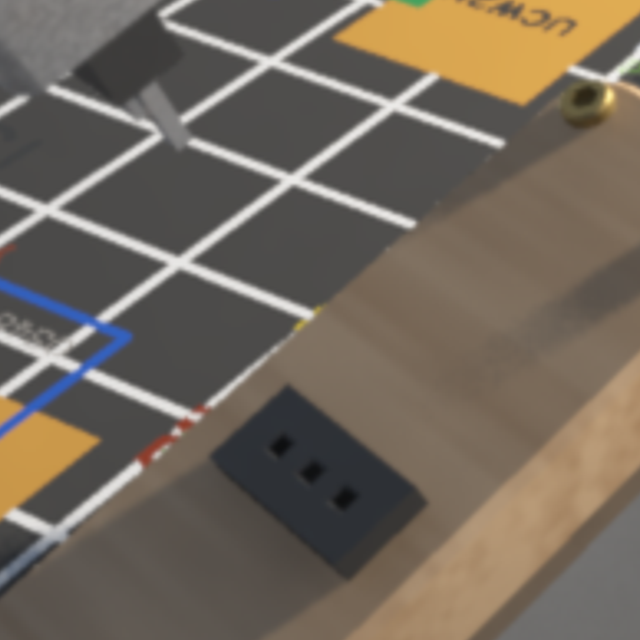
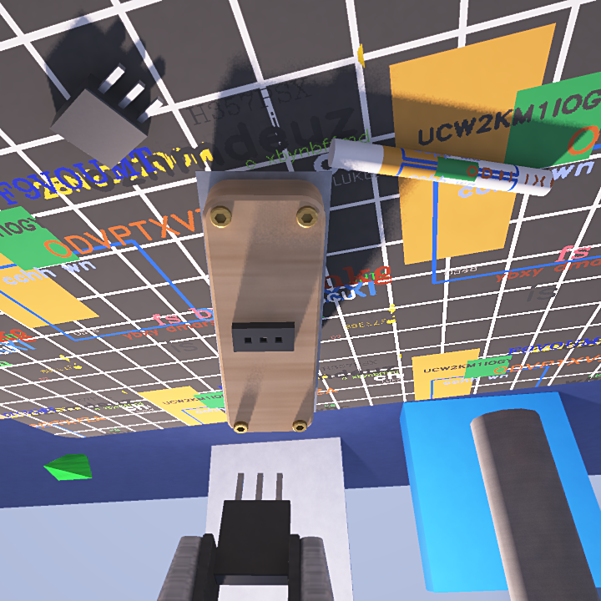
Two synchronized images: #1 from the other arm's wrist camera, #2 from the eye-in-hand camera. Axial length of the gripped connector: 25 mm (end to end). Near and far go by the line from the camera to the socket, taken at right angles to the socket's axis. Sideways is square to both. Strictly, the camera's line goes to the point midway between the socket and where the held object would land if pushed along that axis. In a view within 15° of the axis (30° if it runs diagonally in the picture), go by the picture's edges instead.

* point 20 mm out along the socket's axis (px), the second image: (262, 385)
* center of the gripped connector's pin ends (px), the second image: (260, 474)
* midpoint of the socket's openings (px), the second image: (263, 340)
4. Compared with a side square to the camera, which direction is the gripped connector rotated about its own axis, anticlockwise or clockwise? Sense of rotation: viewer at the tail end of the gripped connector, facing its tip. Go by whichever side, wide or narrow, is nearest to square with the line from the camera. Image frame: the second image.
anticlockwise
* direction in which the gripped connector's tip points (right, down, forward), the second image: [0.00, -0.62, 0.78]
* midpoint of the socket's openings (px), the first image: (310, 471)
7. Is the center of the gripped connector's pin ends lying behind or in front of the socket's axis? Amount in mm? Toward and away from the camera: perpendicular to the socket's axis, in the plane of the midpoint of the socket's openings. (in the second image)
behind, 7.6 mm
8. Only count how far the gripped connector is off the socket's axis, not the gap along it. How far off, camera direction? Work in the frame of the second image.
7.6 mm too far from the camera.
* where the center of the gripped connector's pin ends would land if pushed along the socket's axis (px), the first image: (369, 416)
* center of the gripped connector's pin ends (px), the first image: (140, 112)
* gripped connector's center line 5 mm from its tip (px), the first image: (110, 68)
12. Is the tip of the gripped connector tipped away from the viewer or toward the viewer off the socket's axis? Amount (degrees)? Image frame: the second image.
toward, 2°
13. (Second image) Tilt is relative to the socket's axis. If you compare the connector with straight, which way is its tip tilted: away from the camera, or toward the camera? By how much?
Toward the camera, 2 degrees
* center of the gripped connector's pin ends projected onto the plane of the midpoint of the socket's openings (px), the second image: (264, 356)
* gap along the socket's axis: 44.0 mm
